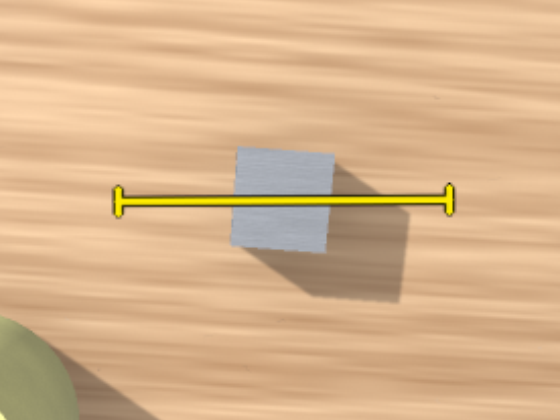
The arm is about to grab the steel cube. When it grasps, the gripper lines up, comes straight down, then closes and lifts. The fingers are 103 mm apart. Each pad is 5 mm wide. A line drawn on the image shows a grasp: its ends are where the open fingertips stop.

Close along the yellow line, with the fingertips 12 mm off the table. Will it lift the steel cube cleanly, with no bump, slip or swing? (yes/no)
yes
